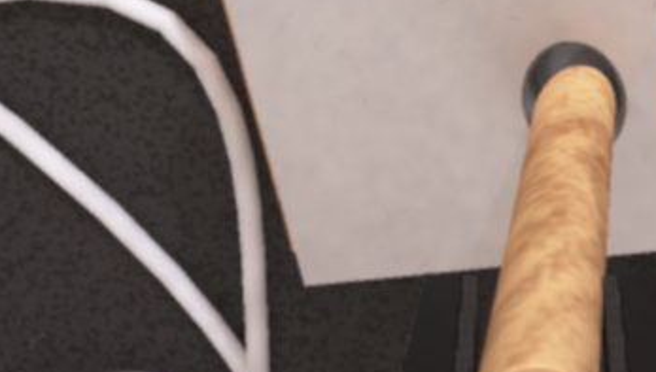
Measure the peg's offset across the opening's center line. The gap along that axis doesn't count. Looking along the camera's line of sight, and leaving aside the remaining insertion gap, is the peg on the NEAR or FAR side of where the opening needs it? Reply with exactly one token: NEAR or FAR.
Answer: FAR
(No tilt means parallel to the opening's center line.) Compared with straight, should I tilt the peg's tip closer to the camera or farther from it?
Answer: Closer to the camera.
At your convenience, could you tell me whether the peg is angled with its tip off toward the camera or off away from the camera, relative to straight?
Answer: Away
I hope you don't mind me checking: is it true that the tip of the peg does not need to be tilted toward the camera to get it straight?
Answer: No
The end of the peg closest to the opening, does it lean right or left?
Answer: It leans right.
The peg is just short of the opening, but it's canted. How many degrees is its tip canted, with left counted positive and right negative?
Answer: -3°
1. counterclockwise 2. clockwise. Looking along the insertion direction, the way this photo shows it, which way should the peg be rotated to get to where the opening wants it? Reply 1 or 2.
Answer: 1
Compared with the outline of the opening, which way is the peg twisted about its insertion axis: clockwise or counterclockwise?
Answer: It's twisted clockwise.
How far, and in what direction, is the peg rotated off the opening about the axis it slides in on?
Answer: 25 degrees clockwise
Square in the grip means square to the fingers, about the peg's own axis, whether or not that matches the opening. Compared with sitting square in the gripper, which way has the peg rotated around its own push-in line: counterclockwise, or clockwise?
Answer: It has rotated clockwise, by 17 degrees.
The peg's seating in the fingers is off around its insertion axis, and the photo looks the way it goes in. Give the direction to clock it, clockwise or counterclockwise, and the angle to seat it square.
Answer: counterclockwise, 17°
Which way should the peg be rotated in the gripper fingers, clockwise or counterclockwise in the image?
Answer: Counterclockwise
